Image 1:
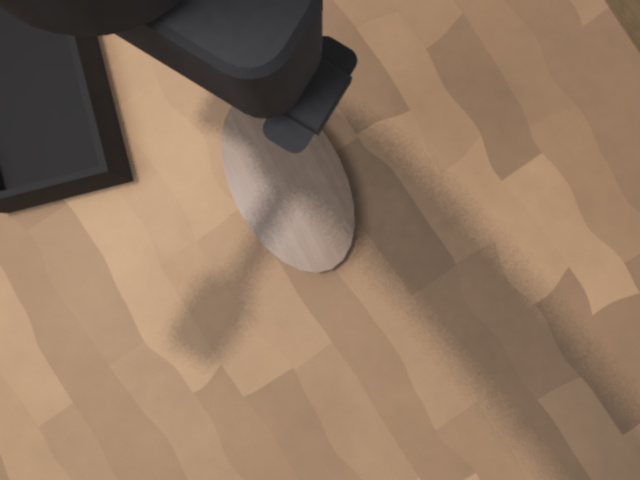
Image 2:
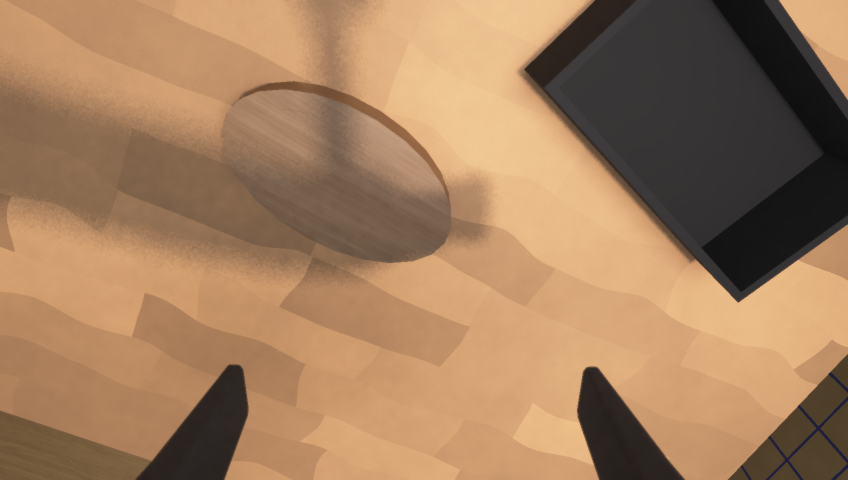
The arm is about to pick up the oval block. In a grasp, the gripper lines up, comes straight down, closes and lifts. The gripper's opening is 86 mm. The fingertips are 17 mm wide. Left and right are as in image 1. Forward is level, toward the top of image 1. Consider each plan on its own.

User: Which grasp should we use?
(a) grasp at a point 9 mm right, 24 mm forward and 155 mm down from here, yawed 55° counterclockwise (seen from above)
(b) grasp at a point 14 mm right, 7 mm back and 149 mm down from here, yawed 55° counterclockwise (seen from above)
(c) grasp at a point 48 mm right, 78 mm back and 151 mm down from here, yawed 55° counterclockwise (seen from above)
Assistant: (b)
